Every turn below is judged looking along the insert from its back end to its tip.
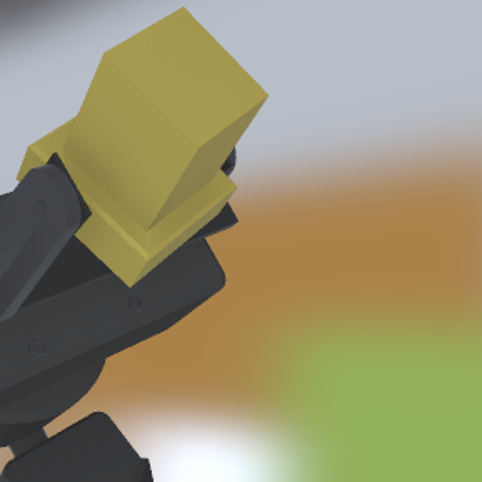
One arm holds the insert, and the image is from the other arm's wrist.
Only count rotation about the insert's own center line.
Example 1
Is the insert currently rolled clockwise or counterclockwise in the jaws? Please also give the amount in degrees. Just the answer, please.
Clockwise, 15°
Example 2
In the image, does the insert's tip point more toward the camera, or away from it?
Toward
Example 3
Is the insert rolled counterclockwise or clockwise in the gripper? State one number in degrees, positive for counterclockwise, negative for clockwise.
-15
